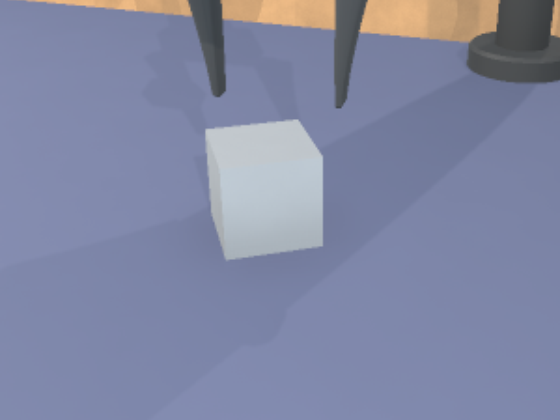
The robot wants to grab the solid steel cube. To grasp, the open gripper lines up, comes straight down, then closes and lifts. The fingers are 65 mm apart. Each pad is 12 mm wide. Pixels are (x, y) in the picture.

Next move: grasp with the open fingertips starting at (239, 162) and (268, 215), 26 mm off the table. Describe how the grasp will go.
It's held firmly, and lifts cleanly.
